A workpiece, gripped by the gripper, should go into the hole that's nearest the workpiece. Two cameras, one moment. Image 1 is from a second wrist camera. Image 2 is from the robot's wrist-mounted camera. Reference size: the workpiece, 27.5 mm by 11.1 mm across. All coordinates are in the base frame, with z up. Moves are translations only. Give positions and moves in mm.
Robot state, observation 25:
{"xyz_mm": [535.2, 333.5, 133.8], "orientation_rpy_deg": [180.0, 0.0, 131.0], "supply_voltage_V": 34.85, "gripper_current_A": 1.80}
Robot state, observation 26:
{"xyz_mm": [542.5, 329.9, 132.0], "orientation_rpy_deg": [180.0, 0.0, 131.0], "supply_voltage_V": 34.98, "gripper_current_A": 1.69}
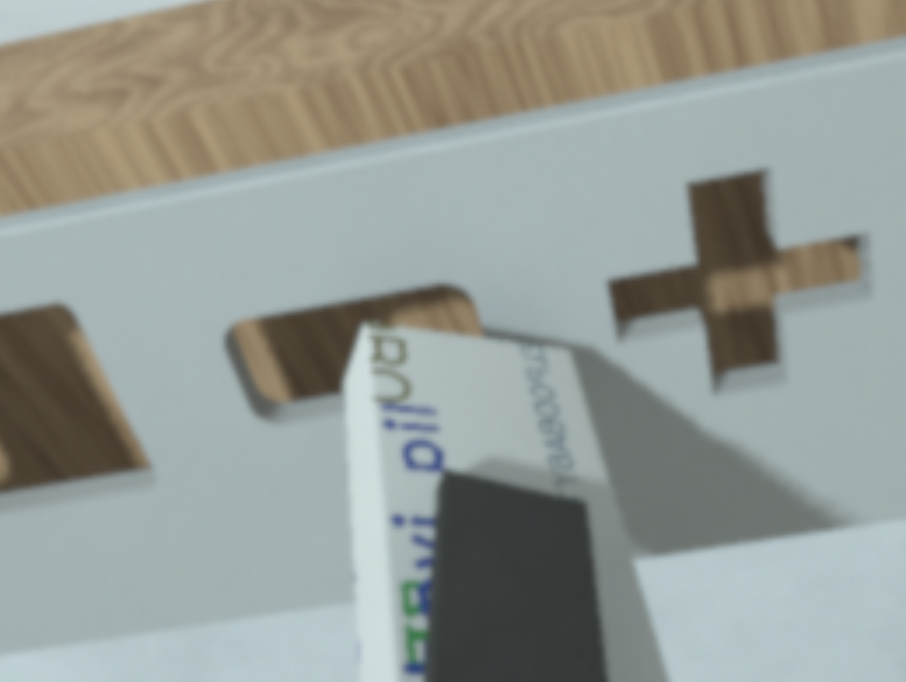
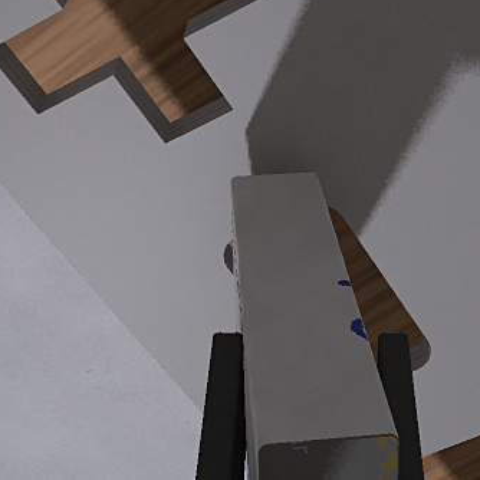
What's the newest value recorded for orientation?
[180.0, 0.0, 131.0]

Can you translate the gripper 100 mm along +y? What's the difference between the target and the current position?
[0.0, 100.0, 0.0]

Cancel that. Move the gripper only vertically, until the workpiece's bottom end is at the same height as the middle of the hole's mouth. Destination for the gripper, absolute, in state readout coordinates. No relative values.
[542.5, 329.9, 125.3]

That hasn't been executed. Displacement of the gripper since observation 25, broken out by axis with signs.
[7.3, -3.6, -1.8]
